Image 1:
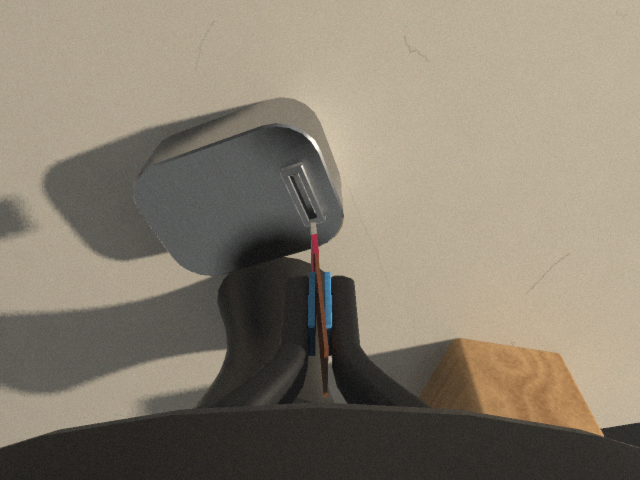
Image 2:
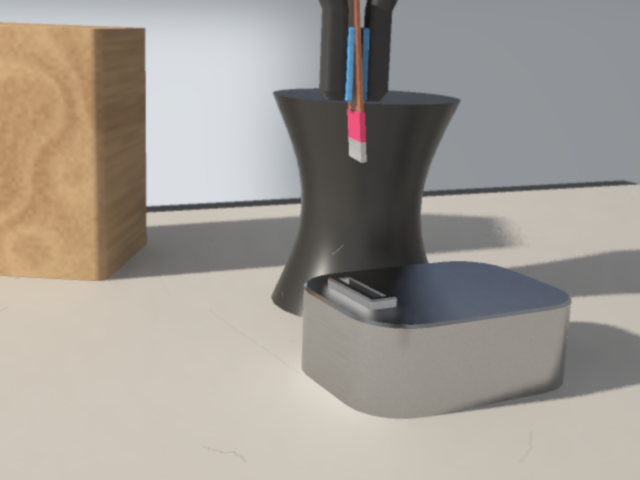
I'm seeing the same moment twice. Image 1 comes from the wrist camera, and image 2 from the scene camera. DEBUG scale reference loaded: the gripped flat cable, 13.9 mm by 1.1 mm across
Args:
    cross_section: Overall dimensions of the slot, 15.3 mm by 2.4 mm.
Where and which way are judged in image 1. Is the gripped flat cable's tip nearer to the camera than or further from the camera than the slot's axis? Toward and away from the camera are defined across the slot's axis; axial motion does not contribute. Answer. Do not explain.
nearer
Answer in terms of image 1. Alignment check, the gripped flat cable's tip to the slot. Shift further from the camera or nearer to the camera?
further
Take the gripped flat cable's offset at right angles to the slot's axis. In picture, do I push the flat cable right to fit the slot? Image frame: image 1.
No
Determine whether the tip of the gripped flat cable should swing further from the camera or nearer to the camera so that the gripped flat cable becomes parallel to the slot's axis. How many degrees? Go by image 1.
further, 2 degrees
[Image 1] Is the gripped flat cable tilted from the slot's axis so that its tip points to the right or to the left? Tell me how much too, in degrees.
left, 4 degrees
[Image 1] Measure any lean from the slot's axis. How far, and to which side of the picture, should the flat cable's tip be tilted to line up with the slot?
4° to the right
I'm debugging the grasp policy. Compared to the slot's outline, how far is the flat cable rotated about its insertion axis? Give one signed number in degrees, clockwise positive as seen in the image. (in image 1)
20°
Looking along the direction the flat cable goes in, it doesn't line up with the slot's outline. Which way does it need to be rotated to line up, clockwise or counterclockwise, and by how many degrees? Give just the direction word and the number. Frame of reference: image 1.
counterclockwise 20
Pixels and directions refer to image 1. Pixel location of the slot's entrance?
[303, 198]
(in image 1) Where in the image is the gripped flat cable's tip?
[313, 247]
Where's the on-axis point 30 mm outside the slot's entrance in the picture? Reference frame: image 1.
[299, 266]
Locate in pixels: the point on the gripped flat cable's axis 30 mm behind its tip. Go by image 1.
[324, 360]
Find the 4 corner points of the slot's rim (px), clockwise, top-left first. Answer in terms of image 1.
[289, 176], [297, 174], [317, 218], [309, 220]
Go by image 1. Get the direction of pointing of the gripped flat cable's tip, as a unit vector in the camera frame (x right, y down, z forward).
[-0.08, -0.63, 0.77]
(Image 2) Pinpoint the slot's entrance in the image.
[361, 286]
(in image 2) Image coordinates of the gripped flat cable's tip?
[357, 158]
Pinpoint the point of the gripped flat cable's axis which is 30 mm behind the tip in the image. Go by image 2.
[352, 11]
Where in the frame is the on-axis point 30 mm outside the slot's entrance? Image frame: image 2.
[367, 152]
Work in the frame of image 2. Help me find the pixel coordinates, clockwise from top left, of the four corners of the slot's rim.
[339, 278], [349, 277], [384, 295], [374, 296]
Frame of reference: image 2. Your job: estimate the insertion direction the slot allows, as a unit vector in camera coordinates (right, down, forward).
[-0.04, 0.97, 0.23]
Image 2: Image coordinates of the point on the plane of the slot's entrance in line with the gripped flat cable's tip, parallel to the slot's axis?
[351, 293]
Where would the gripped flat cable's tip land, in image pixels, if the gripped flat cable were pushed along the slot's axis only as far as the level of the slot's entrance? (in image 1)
[314, 182]
